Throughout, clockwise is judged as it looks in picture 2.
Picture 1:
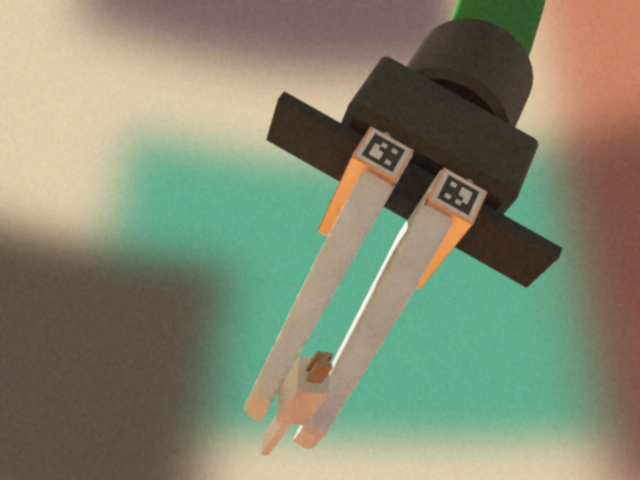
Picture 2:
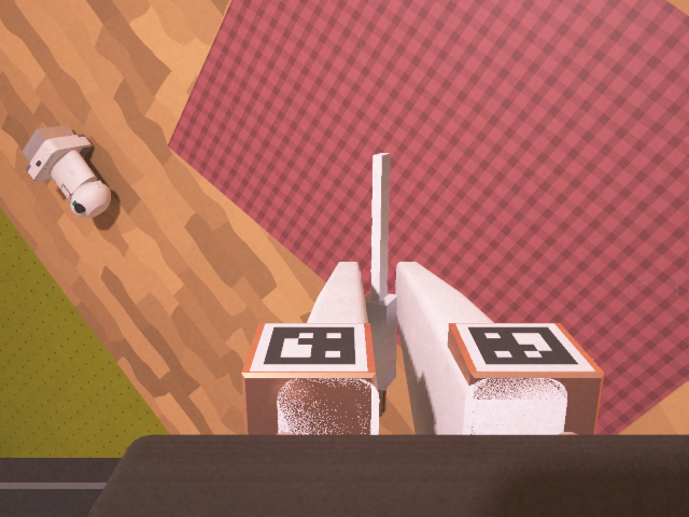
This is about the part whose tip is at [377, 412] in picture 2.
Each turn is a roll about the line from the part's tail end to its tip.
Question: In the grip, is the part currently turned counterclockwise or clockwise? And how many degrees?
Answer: 25 degrees clockwise
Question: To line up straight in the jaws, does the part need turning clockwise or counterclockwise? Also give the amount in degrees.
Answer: 25 degrees counterclockwise
